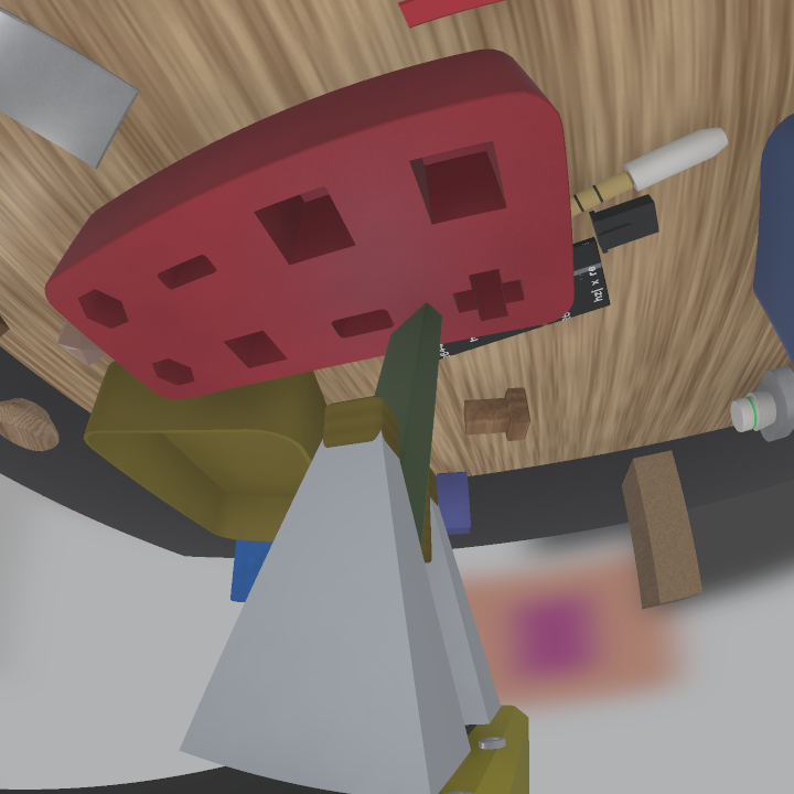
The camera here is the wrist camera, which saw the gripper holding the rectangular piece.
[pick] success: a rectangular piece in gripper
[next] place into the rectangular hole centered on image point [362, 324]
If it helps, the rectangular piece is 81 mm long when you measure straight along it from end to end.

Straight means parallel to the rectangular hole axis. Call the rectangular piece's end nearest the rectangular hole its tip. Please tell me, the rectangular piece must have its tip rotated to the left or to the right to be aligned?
To the left.
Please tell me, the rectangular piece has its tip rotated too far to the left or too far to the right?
Too far to the right.
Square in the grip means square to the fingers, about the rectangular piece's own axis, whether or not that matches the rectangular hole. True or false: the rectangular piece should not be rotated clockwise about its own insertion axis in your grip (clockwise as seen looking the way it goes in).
False
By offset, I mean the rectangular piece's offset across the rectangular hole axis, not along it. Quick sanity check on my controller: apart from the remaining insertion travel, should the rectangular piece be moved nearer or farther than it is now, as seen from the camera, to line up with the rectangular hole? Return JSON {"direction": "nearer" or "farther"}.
{"direction": "farther"}
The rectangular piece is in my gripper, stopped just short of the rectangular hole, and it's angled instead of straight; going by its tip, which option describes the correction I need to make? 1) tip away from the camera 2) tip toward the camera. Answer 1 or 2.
2
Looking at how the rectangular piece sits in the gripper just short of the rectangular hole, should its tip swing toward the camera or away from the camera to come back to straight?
Its tip should swing 20.4° toward the camera.
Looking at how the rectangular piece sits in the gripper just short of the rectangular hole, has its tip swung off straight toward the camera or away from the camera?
Its tip has swung 20.4° away from the camera.
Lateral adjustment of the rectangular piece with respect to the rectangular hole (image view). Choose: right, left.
Left
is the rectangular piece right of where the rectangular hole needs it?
yes
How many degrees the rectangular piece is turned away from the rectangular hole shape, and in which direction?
30.9° counterclockwise
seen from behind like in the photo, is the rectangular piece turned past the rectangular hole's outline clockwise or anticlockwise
anticlockwise
